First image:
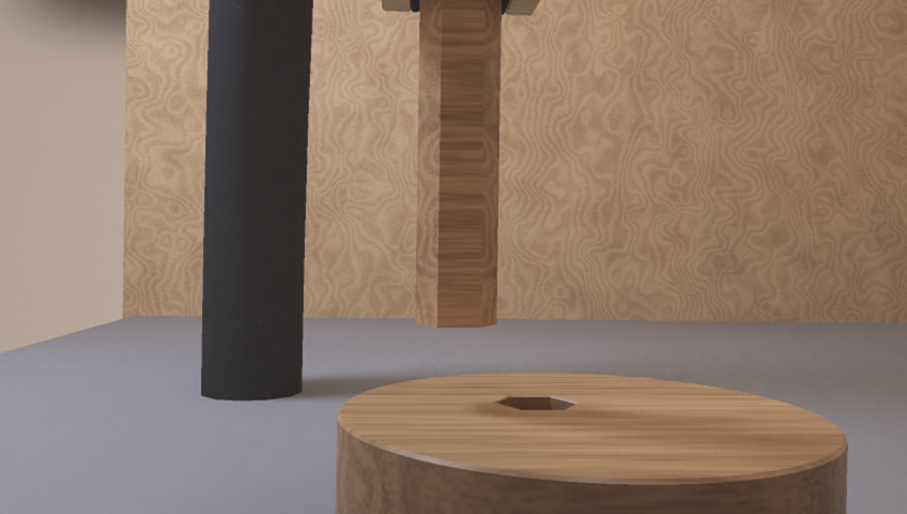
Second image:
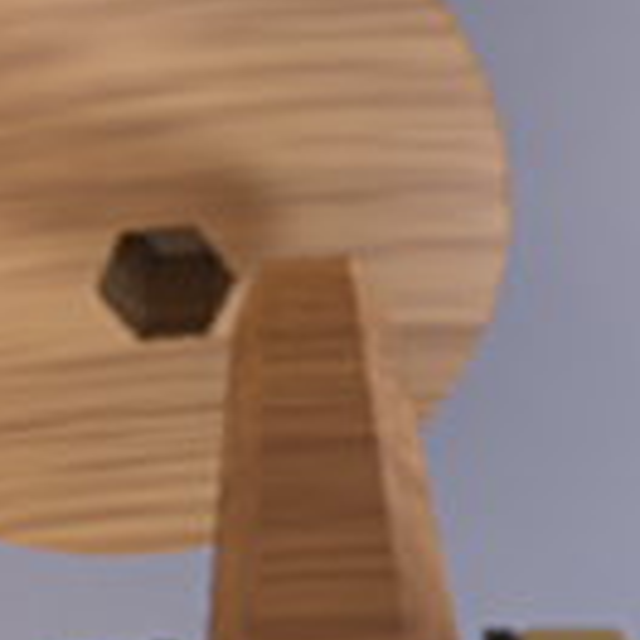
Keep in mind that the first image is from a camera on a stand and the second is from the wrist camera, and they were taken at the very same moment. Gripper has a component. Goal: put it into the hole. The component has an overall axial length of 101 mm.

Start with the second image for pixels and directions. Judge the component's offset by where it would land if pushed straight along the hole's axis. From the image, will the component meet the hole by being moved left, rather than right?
Yes

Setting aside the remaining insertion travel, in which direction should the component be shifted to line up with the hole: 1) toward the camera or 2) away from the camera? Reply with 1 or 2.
2

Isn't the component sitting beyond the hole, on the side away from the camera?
No

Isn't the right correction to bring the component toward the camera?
No
